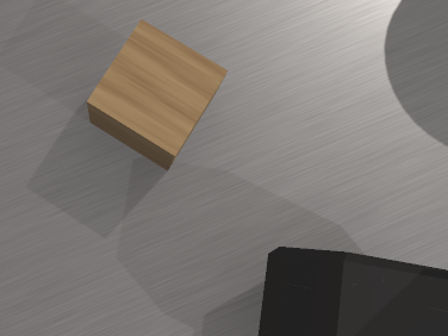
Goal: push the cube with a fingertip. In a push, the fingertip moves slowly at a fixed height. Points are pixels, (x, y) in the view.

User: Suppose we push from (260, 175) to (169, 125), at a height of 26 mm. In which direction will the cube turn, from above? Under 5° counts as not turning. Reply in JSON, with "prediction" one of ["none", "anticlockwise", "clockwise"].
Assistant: {"prediction": "clockwise"}
